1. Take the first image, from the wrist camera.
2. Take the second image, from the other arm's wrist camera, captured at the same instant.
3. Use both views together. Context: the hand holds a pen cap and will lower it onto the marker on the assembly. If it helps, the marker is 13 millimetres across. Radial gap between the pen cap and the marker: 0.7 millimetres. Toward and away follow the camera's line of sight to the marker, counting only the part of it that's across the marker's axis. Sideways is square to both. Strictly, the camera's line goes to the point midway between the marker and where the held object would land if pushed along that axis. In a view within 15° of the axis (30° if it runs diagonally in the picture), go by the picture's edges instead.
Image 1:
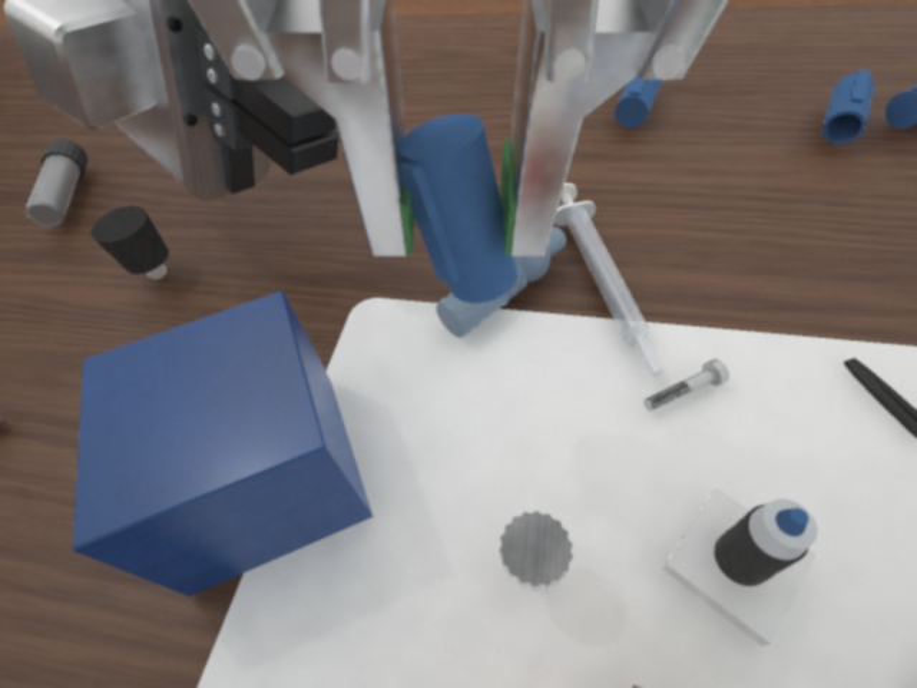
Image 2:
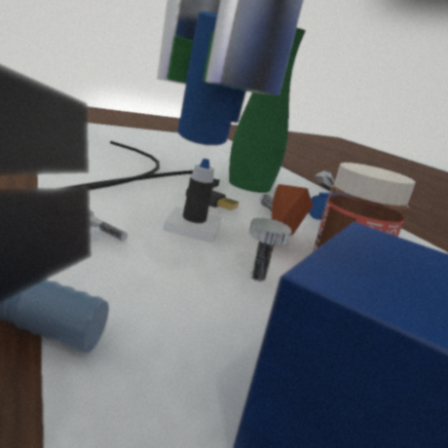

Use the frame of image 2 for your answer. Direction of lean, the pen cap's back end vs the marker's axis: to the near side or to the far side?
near side
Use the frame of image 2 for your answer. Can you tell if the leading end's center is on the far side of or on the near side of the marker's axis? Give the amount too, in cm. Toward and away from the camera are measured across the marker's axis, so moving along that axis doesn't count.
8.92 cm to the near side
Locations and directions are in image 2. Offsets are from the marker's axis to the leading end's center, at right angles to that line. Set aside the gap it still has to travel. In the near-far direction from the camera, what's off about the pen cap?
It's too near the camera.
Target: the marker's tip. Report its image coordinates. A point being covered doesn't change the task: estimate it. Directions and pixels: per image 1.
(799, 516)
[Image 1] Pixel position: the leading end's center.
(483, 279)
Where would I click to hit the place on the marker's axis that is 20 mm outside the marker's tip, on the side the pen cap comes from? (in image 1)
(844, 483)
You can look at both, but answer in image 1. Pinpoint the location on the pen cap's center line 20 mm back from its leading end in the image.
(464, 216)
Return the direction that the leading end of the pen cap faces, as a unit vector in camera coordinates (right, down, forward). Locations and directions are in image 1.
[0.26, 0.65, 0.71]
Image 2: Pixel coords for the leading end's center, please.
(202, 135)
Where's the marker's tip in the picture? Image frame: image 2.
(206, 159)
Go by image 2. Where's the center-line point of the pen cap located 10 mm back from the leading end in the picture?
(207, 108)
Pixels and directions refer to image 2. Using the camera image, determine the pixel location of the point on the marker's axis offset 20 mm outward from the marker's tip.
(212, 125)
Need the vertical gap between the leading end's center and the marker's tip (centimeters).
2.72
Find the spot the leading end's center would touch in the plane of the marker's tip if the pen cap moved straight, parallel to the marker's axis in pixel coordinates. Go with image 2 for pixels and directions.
(188, 206)
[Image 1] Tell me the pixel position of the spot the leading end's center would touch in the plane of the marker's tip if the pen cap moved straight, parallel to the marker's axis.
(487, 341)
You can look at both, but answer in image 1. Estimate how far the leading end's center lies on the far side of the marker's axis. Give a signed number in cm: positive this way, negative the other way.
1.79
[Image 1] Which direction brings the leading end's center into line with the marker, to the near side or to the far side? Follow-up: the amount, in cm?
1.79 cm to the near side
